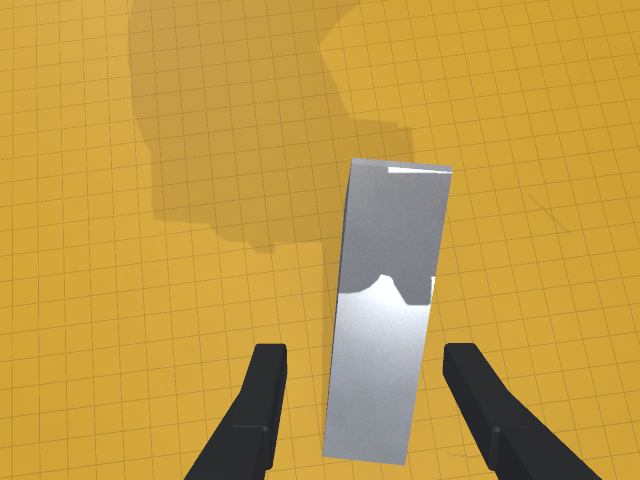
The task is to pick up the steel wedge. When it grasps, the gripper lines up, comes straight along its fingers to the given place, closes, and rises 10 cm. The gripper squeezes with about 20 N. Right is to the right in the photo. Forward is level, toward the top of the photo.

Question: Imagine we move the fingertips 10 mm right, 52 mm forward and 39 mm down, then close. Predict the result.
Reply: It's held firmly, and lifts cleanly.
